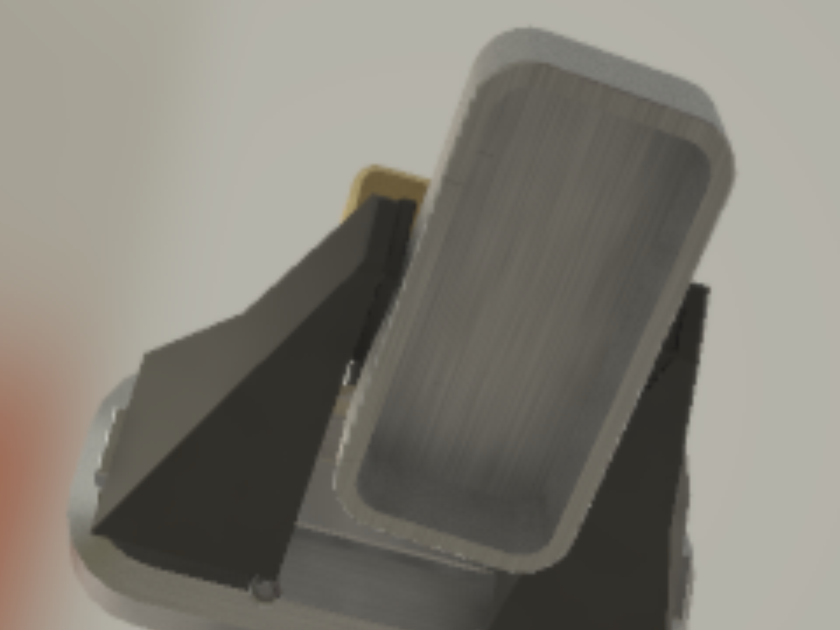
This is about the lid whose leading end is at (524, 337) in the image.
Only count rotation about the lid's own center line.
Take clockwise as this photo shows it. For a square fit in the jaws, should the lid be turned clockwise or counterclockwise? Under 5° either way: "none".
none
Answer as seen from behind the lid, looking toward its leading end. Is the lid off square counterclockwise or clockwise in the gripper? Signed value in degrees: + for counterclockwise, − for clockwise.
3.2
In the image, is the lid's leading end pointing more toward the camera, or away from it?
toward
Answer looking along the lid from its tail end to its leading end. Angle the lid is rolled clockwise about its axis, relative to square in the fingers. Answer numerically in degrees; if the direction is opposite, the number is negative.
-3.2
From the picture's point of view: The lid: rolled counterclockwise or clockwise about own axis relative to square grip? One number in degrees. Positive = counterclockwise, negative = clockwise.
-3.2
